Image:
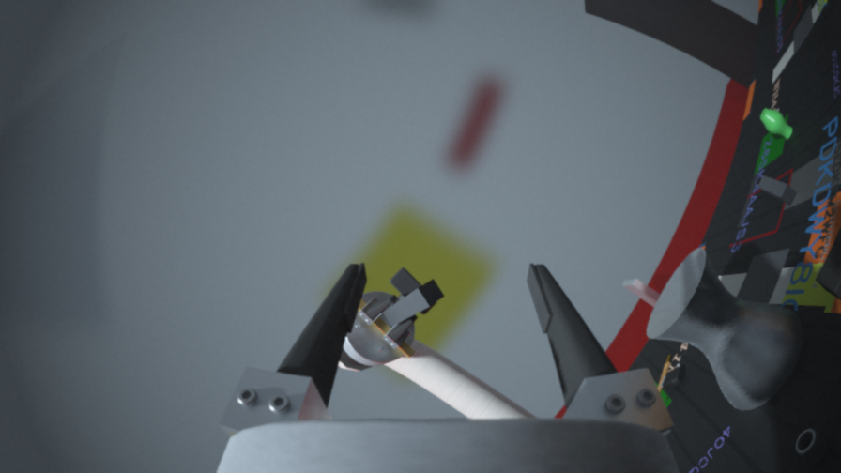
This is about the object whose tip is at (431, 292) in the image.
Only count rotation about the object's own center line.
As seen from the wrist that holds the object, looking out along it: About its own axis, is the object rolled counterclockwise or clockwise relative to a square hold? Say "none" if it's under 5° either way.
counterclockwise

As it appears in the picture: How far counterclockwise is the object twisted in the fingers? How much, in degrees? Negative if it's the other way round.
-13

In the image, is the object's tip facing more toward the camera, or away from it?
toward
